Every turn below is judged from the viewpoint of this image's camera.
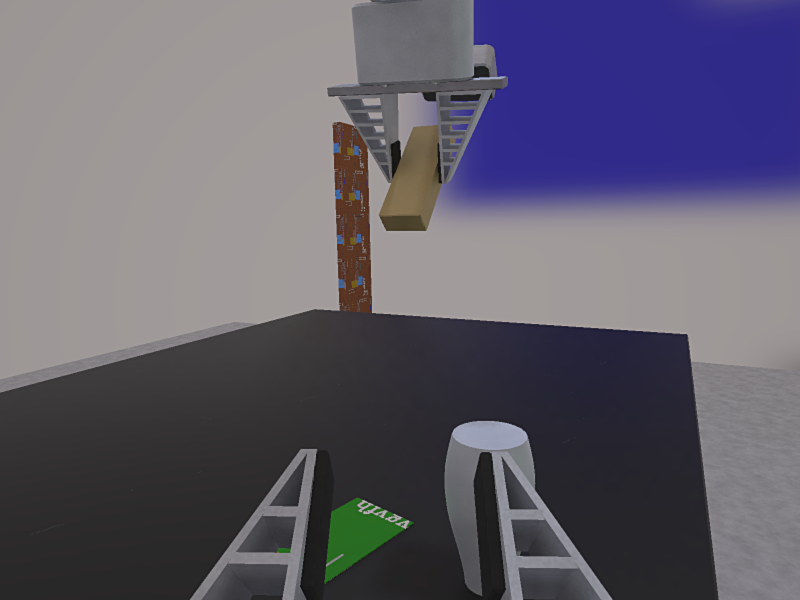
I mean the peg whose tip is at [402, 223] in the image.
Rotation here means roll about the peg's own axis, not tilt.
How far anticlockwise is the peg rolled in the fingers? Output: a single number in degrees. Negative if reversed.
6
